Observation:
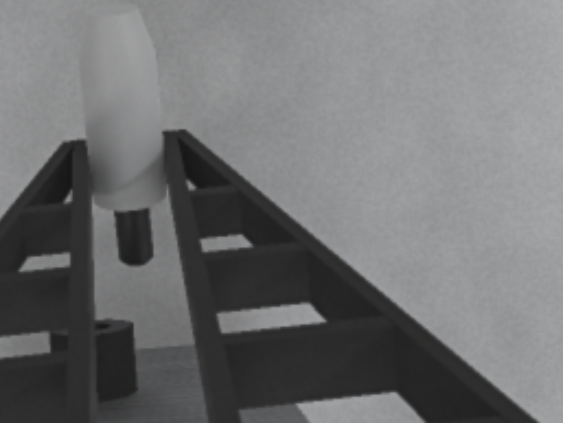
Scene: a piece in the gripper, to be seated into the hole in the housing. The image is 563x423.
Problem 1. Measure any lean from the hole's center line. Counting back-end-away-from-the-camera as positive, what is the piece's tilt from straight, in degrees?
-18 degrees

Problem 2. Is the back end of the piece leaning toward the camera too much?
Yes

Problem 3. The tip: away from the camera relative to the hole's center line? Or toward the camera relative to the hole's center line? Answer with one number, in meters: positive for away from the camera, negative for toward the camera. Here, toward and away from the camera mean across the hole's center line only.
+0.0064

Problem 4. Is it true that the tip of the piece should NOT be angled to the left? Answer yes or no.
no

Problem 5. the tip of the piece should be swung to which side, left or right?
left
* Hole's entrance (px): [91, 327]
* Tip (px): [136, 261]
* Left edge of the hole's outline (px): [71, 329]
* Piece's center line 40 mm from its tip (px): [112, 12]
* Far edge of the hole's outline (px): [91, 323]
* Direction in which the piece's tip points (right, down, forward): [0.08, 0.95, 0.30]
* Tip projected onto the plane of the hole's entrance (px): [140, 316]
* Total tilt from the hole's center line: 18°
